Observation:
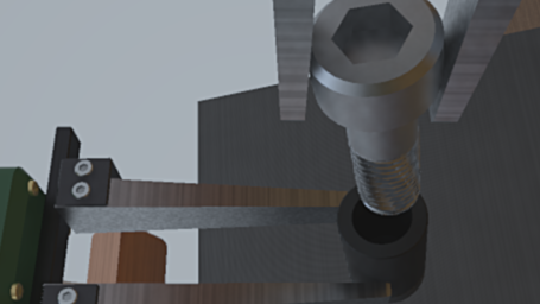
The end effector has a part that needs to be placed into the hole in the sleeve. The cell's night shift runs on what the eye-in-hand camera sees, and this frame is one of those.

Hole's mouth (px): (381, 216)
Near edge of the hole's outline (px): (383, 244)
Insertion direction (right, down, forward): [0.20, 0.40, 0.90]
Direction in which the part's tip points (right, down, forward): [0.22, 0.39, 0.89]
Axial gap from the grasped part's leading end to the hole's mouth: 15.6 mm
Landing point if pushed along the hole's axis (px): (390, 213)
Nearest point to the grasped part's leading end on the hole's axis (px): (379, 192)

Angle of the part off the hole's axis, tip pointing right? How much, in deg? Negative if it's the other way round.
1

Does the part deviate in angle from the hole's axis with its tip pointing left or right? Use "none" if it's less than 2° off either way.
none
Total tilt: 1°
